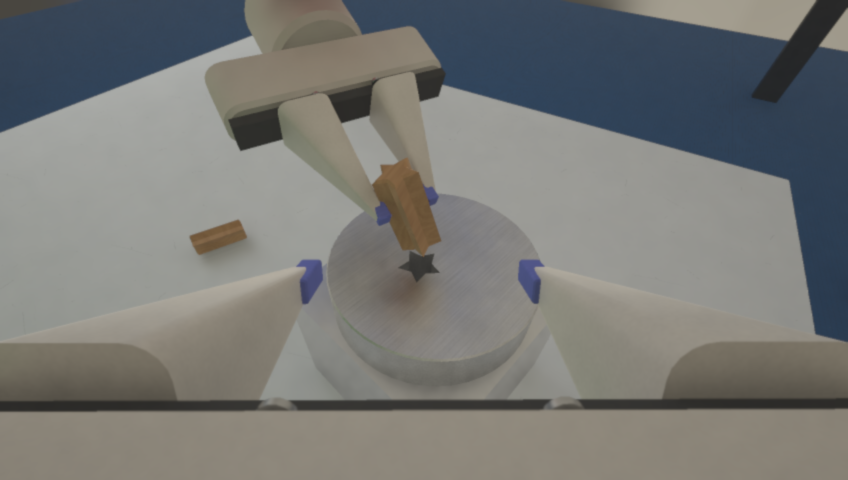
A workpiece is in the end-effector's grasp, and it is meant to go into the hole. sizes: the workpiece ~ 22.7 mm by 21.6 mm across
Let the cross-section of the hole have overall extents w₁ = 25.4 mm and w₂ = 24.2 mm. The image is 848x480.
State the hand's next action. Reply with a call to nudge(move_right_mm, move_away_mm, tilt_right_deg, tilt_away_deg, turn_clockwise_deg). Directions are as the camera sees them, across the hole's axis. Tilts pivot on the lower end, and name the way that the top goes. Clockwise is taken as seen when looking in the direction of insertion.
nudge(-0.7, -2.5, 16, 4, 12)
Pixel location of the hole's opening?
(419, 265)
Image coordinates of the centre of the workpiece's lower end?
(421, 242)
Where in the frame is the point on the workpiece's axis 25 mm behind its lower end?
(409, 211)
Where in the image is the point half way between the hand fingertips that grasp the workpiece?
(409, 211)
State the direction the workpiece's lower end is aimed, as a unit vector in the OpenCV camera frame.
[0.25, 0.61, 0.75]
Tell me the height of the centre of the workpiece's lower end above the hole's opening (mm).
17
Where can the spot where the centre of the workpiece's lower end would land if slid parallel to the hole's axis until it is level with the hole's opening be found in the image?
(421, 262)
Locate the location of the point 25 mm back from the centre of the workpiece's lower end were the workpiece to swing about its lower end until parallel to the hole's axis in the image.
(423, 209)
